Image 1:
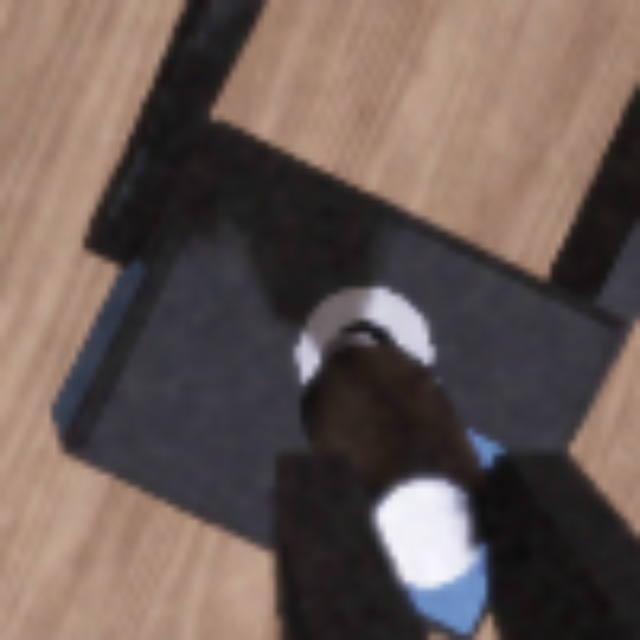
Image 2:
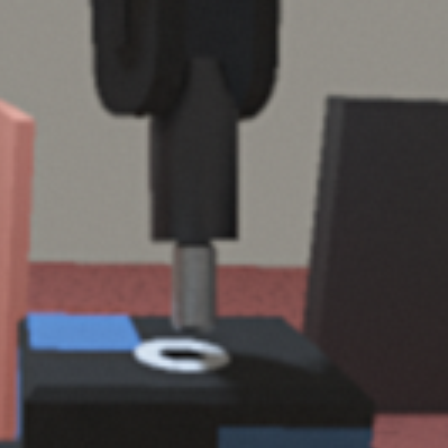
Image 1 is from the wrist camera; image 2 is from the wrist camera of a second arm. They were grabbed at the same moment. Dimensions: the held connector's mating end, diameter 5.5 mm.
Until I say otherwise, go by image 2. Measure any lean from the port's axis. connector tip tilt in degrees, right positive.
3
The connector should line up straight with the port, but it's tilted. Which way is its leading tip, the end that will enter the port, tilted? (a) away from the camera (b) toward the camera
b
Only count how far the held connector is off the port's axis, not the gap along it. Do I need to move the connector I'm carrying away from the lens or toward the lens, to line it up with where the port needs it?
I need to move it toward the lens.
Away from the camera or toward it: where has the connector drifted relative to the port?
Away from it
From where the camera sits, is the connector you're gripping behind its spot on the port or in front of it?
Behind
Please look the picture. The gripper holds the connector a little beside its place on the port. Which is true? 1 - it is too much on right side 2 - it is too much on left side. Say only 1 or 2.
1
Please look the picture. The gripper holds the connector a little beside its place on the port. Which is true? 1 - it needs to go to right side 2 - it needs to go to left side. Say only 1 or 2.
2
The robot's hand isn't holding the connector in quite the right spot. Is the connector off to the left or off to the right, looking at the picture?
It's off to the right.
